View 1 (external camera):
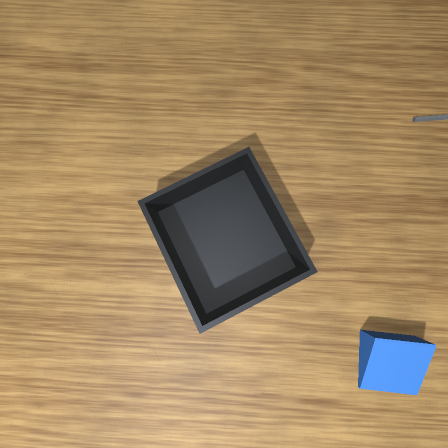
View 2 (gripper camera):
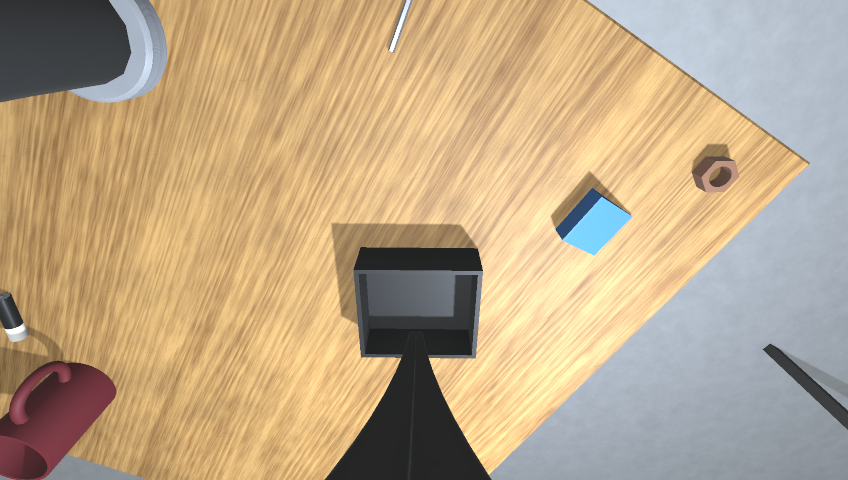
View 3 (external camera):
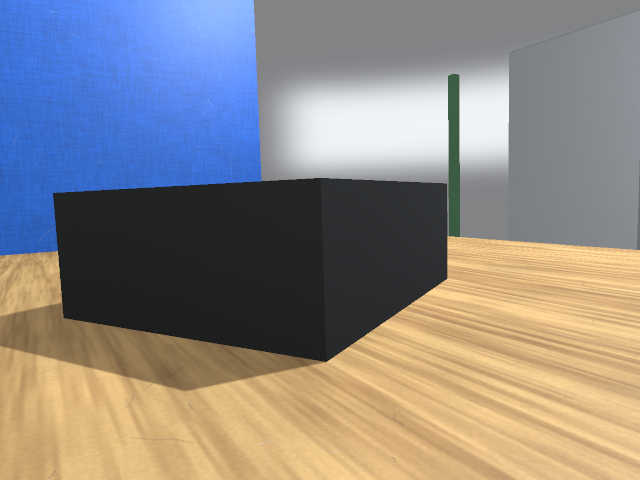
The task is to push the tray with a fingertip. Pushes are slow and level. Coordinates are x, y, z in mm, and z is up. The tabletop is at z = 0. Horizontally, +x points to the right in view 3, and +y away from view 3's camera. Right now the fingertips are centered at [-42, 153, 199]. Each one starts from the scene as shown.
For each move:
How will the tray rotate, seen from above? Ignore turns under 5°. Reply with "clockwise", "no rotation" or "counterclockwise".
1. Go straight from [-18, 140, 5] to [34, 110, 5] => no rotation
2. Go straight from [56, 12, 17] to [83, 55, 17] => counterclockwise
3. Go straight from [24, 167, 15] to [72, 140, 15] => clockwise
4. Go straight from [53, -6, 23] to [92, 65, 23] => counterclockwise
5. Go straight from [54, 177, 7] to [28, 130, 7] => counterclockwise
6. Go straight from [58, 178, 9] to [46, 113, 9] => counterclockwise
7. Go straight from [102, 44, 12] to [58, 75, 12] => clockwise
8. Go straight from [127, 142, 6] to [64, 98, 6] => no rotation
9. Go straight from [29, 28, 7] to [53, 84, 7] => no rotation
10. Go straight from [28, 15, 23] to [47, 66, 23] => no rotation
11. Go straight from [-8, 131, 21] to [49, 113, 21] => clockwise
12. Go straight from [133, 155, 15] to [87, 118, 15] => no rotation
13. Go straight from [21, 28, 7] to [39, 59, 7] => no rotation
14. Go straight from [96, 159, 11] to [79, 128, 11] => no rotation
